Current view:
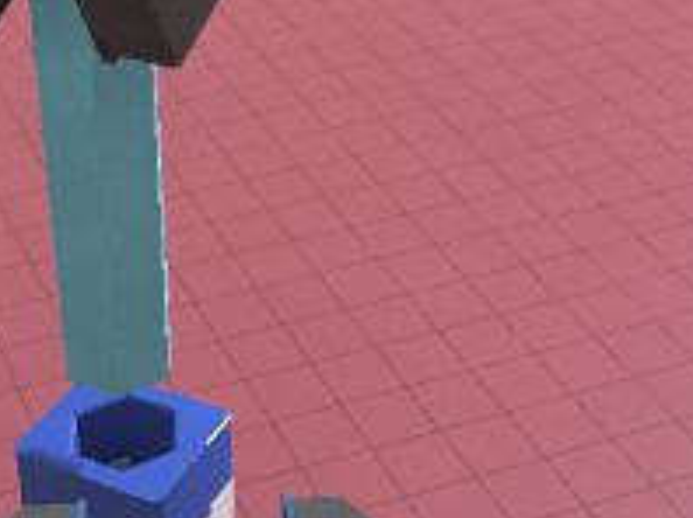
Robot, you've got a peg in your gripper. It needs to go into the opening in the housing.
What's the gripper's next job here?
It's lined up and straight, so guide it straight in.
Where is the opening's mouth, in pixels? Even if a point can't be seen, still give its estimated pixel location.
[123, 430]
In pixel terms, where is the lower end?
[119, 363]
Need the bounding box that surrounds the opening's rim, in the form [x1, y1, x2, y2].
[72, 396, 173, 466]
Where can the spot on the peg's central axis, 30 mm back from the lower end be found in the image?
[99, 100]
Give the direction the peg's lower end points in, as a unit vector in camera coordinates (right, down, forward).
[0.04, 0.81, 0.59]
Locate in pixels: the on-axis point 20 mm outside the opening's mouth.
[112, 273]
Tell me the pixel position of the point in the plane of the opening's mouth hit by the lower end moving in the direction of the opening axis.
[124, 430]
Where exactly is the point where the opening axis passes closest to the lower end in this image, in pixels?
[118, 363]
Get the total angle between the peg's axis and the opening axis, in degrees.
0.1°
